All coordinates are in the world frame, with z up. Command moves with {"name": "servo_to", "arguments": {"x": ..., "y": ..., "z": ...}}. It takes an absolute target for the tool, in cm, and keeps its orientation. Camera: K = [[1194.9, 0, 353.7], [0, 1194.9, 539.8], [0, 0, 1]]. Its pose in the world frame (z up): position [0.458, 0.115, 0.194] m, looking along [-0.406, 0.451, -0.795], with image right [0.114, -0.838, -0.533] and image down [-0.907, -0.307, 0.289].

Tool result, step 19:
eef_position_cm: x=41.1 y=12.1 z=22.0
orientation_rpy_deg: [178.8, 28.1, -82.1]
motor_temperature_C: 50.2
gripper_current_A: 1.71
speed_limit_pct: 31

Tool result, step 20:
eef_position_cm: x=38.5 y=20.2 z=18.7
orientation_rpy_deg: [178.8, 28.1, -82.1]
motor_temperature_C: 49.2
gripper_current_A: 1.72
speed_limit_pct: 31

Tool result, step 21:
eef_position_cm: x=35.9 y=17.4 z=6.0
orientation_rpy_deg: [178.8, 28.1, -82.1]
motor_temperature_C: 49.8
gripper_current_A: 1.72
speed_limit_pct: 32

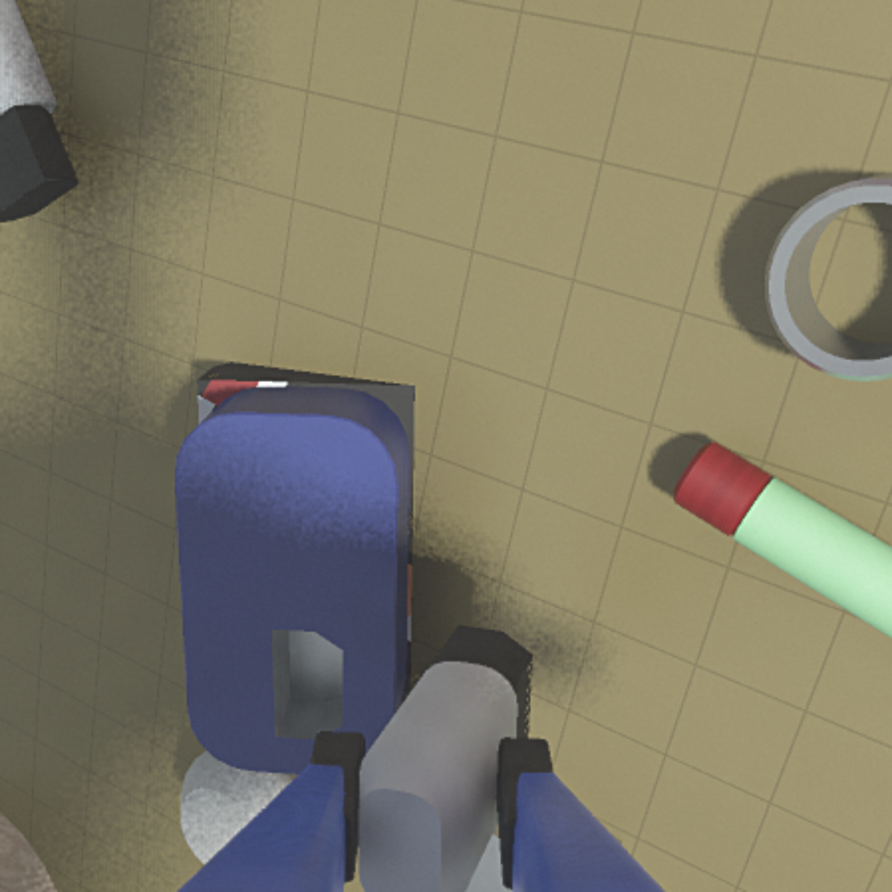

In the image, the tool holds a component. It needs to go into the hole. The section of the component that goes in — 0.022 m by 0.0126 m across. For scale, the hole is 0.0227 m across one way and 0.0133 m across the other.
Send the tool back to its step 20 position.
{"name": "servo_to", "arguments": {"x": 38.5, "y": 20.2, "z": 18.7}}
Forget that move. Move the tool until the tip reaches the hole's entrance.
{"name": "servo_to", "arguments": {"x": 34.2, "y": 21.2, "z": 5.6}}
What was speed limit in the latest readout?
32%
